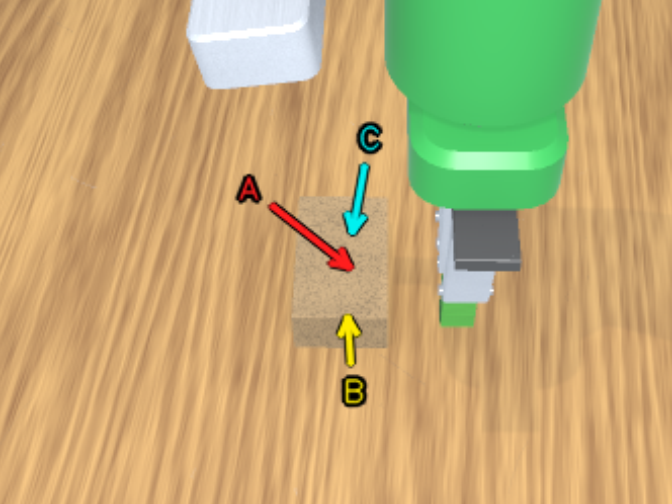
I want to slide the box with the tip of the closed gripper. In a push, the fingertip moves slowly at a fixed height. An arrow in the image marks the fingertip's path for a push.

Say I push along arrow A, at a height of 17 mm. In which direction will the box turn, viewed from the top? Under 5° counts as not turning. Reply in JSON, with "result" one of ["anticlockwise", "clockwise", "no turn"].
{"result": "clockwise"}
